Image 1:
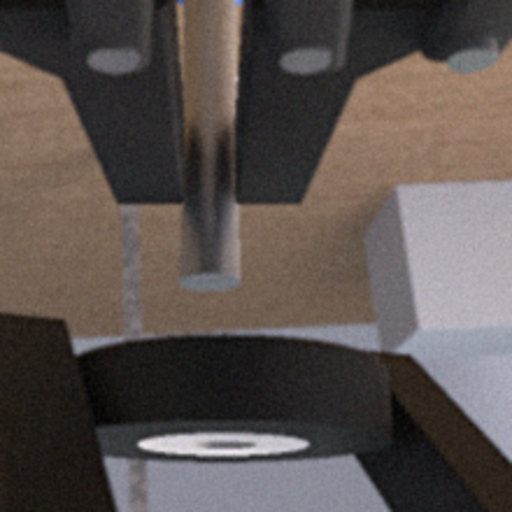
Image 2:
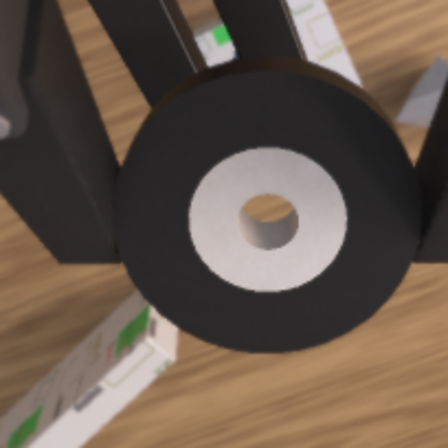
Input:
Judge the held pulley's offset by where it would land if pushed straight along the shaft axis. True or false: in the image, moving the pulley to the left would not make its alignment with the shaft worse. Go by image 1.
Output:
True
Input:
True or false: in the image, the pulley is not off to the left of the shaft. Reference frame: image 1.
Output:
True
